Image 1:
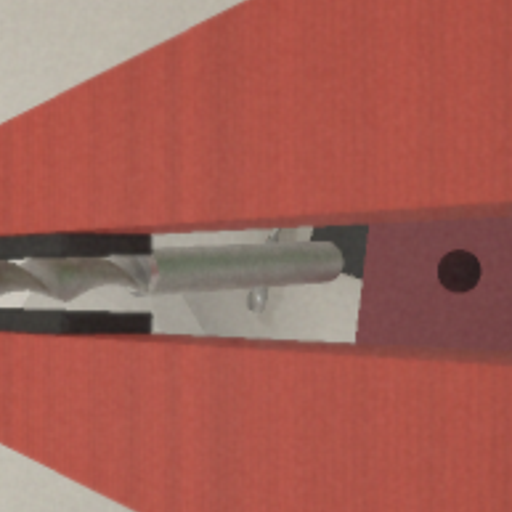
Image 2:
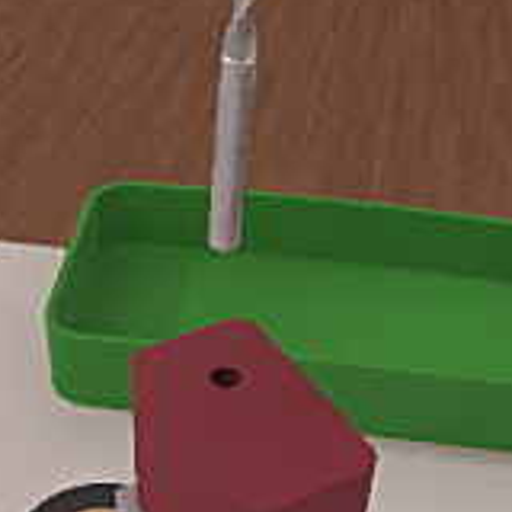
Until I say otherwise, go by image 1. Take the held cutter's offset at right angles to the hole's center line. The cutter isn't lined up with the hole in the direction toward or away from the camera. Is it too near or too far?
Too far
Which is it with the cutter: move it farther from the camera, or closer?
Move it closer to the camera, 0.8 mm.
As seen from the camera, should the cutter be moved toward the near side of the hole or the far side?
near
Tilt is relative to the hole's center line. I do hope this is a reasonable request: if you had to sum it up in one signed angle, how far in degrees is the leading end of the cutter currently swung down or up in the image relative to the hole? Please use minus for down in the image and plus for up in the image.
+3°
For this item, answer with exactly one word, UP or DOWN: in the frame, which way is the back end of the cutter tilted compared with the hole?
DOWN
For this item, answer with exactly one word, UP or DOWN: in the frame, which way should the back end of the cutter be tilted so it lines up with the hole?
UP
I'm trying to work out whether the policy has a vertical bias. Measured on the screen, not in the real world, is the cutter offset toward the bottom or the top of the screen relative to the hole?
Top
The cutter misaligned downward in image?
No
